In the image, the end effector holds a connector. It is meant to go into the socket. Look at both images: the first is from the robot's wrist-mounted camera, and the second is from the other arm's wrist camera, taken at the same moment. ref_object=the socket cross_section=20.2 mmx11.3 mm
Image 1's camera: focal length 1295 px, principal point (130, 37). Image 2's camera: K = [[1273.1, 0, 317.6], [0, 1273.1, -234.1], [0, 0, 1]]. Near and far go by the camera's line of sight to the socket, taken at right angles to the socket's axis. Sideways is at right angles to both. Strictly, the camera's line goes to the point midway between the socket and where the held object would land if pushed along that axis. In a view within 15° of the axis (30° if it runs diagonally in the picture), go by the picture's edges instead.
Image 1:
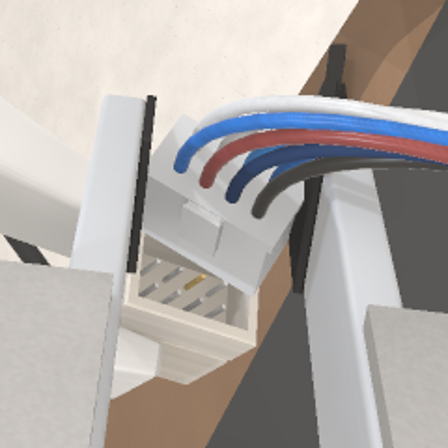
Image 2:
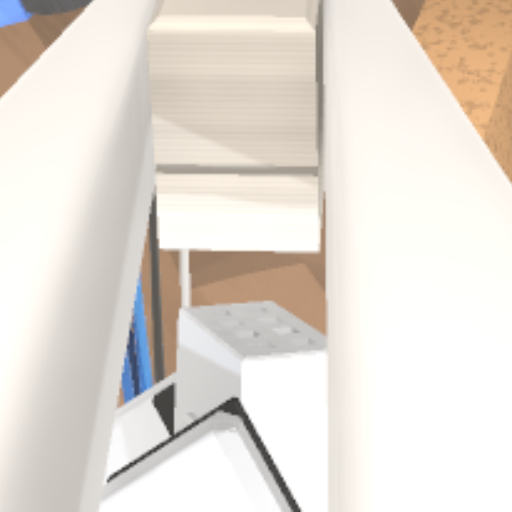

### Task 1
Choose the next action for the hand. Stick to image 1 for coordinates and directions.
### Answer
Tilt the connector's tail end 17° down in the image and 19° away from the camera, pivoting on its leading end. Roll it 26° counterclockwise, as seen from its tail end. Move the connector 4 mm down in the image and 3 mm away from the camera. Then guide it straight in.

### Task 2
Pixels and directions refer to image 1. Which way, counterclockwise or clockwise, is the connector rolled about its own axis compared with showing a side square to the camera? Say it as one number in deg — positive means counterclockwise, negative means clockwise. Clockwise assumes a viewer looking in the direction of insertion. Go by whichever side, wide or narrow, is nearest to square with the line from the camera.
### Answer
-19

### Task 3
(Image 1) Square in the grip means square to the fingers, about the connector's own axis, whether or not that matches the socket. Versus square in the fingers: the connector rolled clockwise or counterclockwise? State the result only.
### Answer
clockwise
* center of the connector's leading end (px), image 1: (213, 236)
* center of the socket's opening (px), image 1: (196, 280)
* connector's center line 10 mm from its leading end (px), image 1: (220, 206)
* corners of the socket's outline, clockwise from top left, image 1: (144, 230), (251, 267), (247, 330), (137, 295)
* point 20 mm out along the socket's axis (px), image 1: (263, 236)
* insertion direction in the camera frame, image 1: [-0.46, 0.48, 0.75]
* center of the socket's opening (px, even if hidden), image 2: (252, 179)
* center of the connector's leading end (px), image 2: (258, 326)
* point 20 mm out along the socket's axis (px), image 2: (257, 343)
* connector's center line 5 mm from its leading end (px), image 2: (257, 378)
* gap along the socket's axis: 14 mm
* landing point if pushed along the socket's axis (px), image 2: (255, 209)
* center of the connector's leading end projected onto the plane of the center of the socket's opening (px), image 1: (169, 267)
